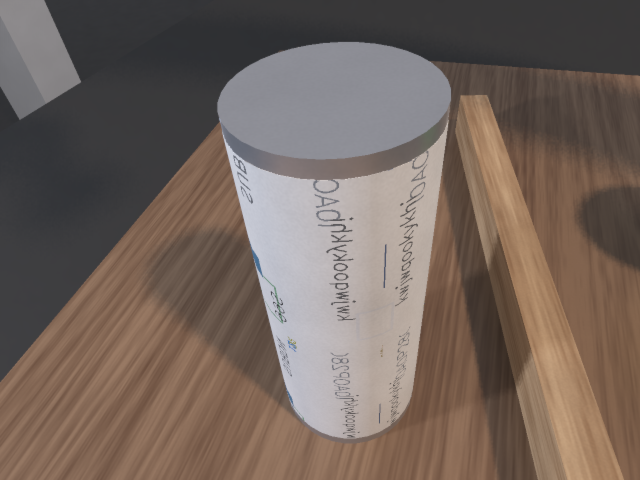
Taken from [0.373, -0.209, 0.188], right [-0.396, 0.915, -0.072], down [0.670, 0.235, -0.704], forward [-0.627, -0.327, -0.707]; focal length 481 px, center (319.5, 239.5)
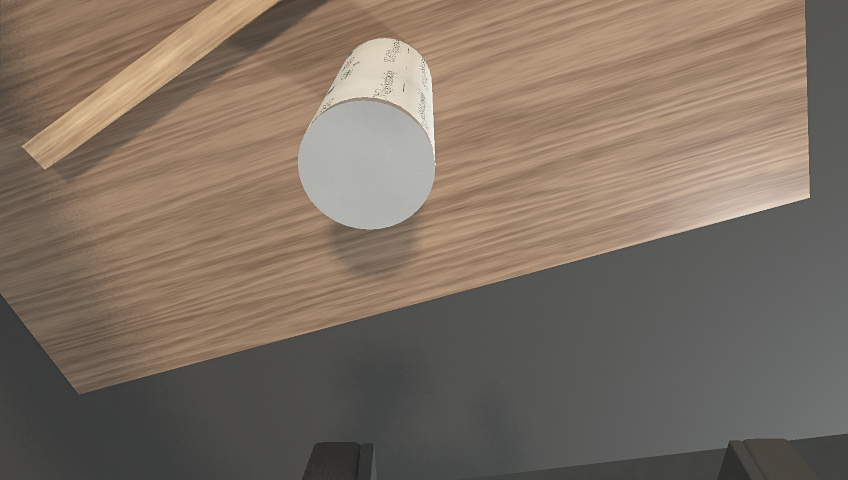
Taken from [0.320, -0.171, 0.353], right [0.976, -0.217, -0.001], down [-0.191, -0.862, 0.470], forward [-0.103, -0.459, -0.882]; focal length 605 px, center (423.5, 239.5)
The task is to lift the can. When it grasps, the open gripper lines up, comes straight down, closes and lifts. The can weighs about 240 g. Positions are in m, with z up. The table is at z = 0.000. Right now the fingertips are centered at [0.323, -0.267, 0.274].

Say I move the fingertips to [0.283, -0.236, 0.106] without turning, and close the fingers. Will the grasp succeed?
Yes
